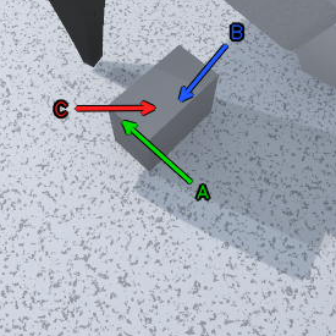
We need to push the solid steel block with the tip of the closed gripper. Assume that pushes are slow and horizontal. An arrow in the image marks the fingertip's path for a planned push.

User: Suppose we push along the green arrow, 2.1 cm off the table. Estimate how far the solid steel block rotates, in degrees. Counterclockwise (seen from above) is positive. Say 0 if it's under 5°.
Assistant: -41
